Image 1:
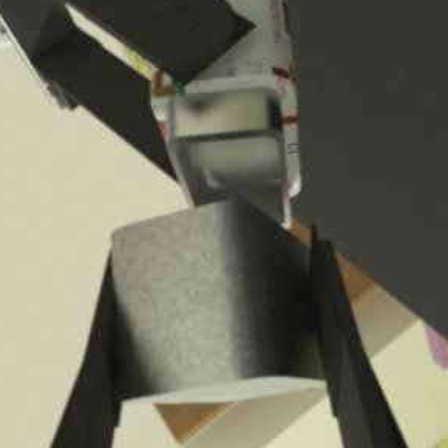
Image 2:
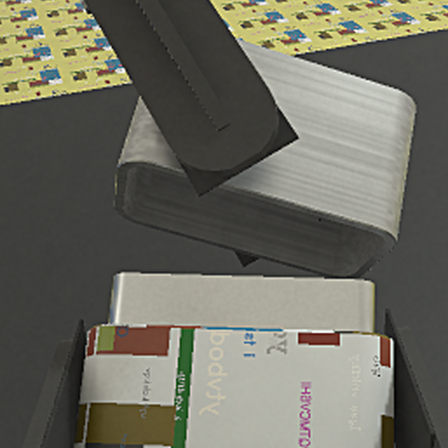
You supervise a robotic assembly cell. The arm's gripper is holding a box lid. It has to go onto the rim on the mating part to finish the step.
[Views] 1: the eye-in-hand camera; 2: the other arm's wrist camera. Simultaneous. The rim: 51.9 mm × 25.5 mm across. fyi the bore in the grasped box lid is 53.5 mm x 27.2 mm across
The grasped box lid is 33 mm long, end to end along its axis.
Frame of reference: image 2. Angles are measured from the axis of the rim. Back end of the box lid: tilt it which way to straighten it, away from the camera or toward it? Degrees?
Toward the camera, 4°
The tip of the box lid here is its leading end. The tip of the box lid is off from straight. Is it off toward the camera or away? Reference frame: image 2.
toward
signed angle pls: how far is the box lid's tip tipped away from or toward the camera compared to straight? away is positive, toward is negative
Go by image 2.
-4°
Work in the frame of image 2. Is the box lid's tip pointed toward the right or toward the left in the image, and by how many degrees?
Toward the left, 9°
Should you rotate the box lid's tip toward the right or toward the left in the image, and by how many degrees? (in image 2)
Toward the right, 9°
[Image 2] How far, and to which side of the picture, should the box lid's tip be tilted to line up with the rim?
9° to the right
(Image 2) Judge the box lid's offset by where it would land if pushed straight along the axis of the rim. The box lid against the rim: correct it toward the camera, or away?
away
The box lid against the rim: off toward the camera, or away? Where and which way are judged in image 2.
toward the camera
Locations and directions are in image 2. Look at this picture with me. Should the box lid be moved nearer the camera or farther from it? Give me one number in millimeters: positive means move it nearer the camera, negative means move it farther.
-3.4 mm
